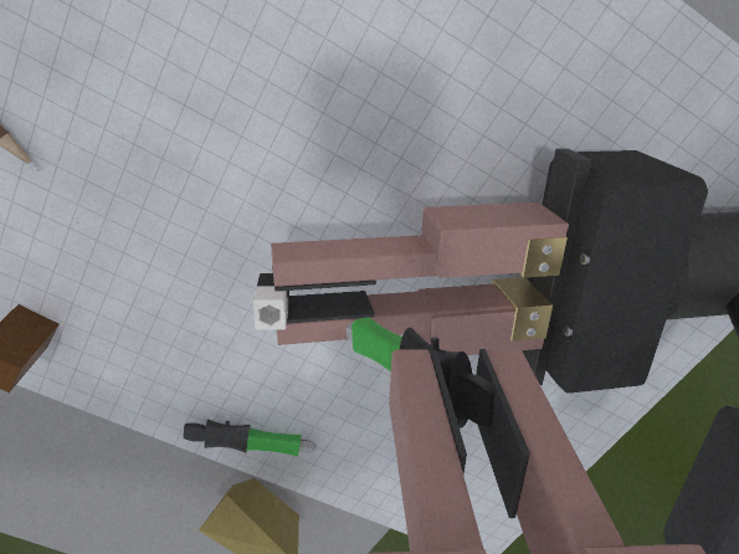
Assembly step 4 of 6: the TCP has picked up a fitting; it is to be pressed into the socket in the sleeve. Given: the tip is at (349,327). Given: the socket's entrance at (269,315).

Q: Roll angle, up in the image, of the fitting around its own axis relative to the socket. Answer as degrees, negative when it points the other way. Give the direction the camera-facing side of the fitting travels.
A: 0
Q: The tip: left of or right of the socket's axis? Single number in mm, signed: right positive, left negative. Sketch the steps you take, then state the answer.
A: Tip at (349,327), socket at (269,315)
Gap along the axis ≈ 6.1 mm
Pushed straight in, it lands at (349,319)
Its miss has a component of 79.7 px right
Scale that way ≈ 2.61 px/mm
Offset = 79.7 / 2.61 = 30.5 mm
Answer: +30.5
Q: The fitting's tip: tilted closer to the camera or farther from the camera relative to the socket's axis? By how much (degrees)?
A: farther, 17°
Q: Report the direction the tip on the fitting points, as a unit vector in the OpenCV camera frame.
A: [-0.46, -0.20, 0.86]
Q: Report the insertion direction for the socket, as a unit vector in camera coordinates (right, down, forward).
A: [-0.04, -0.48, 0.88]
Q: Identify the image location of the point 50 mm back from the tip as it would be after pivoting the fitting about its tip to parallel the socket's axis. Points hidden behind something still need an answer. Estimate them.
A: (355,416)
